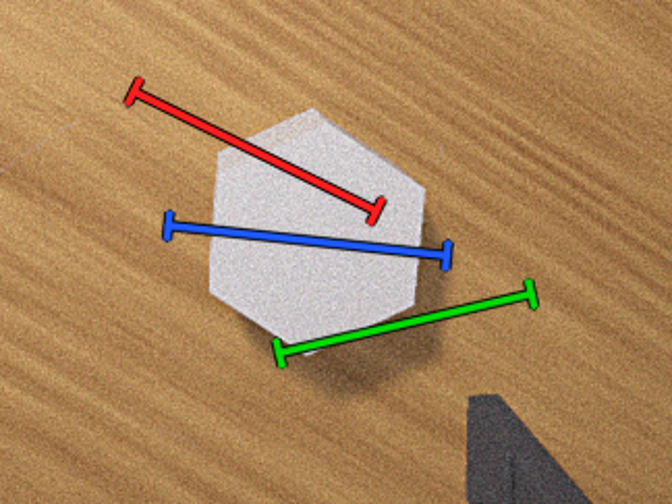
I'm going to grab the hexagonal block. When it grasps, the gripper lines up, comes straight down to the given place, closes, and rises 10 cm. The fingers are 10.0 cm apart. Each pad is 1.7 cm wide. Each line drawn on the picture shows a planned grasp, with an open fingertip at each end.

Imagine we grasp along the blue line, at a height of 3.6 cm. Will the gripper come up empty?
No.
